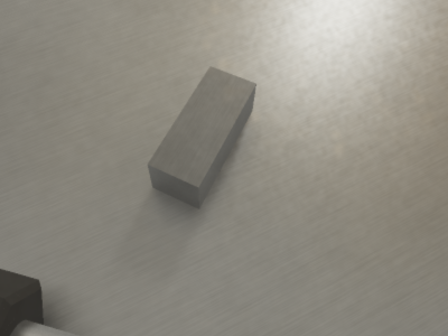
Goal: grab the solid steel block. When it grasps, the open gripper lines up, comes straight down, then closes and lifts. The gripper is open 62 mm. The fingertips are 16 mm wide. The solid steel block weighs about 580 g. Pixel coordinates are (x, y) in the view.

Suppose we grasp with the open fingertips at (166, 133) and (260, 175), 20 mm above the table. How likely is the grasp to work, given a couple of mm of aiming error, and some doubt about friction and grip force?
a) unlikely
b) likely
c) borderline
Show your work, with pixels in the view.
Way in: clear.
The fingers overlap it by 10 mm from their tips.
Width at the pads: 33 mm
Once gripped, the pads press on it head-on.
Weight: about 580 g
Center of mass: (204, 135), 12 mm horizontally from the middle of where it's gripped
The pads can hold that.
Answer: b
